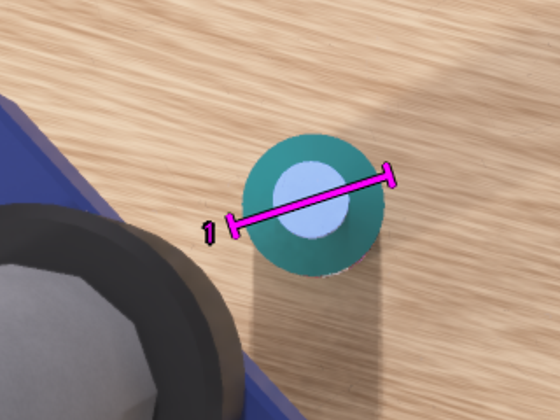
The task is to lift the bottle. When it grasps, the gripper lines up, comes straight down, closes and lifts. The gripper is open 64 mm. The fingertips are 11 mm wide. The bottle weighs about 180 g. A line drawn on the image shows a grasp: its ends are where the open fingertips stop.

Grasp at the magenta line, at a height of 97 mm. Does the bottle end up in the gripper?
Yes
